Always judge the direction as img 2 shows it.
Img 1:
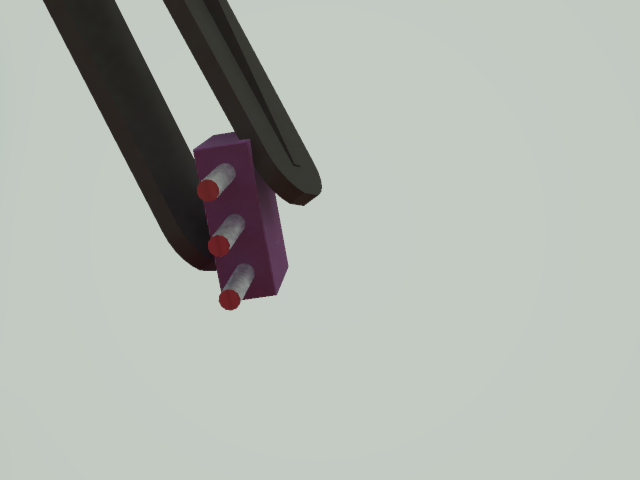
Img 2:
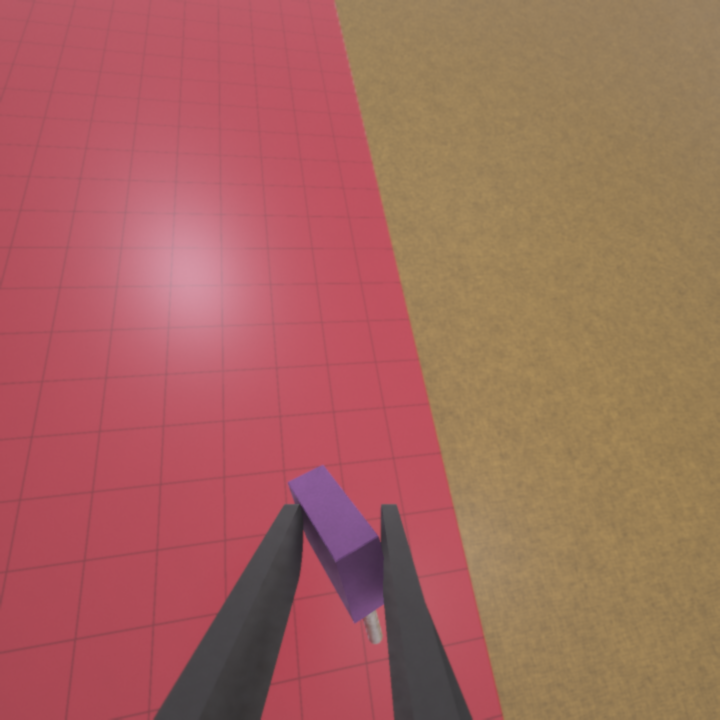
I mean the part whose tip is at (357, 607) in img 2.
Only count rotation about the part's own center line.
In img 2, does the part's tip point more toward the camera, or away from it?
Away
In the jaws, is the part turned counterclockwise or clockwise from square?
Counterclockwise
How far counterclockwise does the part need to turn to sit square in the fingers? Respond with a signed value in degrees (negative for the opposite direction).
-29
